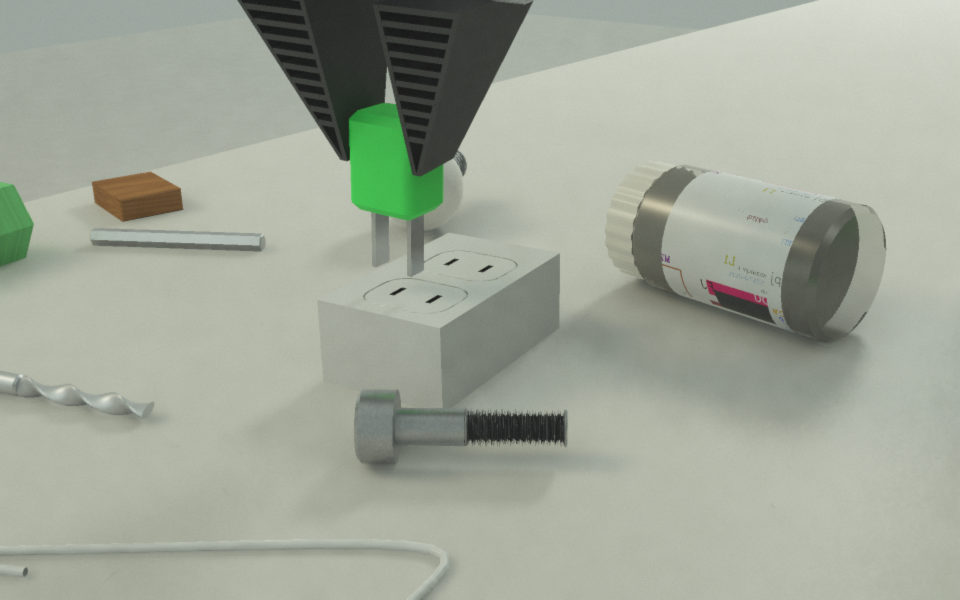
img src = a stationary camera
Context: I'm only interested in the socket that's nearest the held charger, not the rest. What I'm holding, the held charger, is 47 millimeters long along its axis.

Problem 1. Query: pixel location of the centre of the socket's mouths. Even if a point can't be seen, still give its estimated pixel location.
(415, 295)

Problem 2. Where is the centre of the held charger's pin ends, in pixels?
(398, 269)

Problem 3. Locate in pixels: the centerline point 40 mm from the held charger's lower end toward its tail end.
(396, 135)

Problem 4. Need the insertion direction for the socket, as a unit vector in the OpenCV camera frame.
[0.02, 0.93, 0.37]

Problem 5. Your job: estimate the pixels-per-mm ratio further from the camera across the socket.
1.3

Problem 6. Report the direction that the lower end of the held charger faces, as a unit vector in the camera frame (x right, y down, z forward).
[-0.02, 0.92, 0.38]

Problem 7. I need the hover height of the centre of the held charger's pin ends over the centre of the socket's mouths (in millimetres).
7 mm

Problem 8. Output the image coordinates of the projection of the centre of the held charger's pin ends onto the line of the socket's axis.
(414, 272)

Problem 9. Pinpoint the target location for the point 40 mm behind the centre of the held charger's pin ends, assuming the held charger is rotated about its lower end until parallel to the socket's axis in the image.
(392, 134)

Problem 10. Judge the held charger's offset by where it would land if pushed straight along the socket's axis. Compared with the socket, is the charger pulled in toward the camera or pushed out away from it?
Pushed out

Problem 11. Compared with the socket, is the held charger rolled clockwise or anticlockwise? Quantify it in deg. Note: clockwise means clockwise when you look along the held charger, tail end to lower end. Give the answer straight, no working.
clockwise, 2°

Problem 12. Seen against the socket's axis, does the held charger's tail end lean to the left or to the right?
right

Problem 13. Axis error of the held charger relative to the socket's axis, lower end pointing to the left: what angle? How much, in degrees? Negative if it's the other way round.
2
